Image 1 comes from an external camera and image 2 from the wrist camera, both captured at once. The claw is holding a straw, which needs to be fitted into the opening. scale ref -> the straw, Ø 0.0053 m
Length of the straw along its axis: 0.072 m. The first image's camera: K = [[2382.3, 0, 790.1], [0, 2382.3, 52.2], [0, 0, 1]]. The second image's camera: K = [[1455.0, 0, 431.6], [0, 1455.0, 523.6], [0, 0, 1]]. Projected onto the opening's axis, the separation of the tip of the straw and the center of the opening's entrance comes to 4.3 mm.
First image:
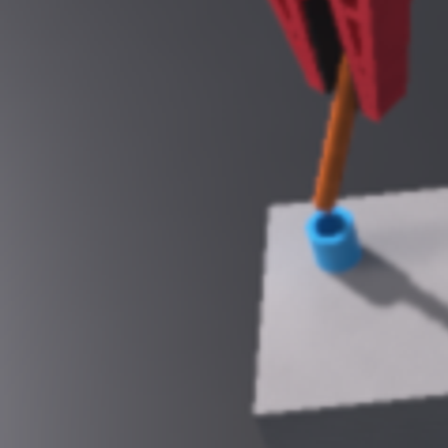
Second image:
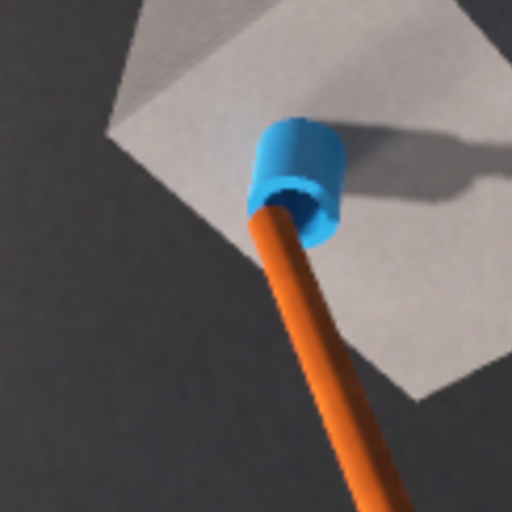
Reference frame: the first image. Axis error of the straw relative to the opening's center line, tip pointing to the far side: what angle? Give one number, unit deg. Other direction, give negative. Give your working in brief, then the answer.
Tip at [325, 203]
50 mm back along its center line: [346, 101]
If it were straight, that would be at [283, 62]
The difference has a component of 45.0 px to the near side
At about 3.15 px/mm, that's 45.0 / 3.15 = 14.3 mm
Its rear end leans asin(14.3 / 50) = 17° that way, so its tip points to the far side
Final answer: +17
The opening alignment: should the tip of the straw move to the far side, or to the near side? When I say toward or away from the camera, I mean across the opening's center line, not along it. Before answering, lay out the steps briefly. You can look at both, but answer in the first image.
The first image: tip at [325, 203], opening at [329, 224]
The second image: tip at [269, 222], opening at [293, 213]
Let g be the gap along the axis, d the offset away from the first image's camera, and s the offset to the right in the first image
s ≈ 0.4 mm
In the first image it looks 5.3 mm out along the axis: 0.66 g + 0.75 d = 5.3
In the second image it looks 1.5 mm out along the axis: 0.65 g - 0.33 d - 0.68 s = 1.5
Solving: g = 4.4 mm, d = 3.2 mm
Final answer: near side
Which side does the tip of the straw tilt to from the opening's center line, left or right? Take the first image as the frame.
left
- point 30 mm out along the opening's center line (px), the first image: [305, 143]
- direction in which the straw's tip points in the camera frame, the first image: [-0.26, 0.51, 0.82]
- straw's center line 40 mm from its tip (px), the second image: [364, 457]
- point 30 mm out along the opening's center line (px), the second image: [266, 388]
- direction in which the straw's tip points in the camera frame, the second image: [-0.32, -0.75, 0.58]
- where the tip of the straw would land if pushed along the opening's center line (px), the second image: [273, 199]
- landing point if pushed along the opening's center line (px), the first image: [328, 214]
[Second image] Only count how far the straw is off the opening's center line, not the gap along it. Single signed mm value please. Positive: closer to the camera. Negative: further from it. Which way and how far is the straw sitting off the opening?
1.7
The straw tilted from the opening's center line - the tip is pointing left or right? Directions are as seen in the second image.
left
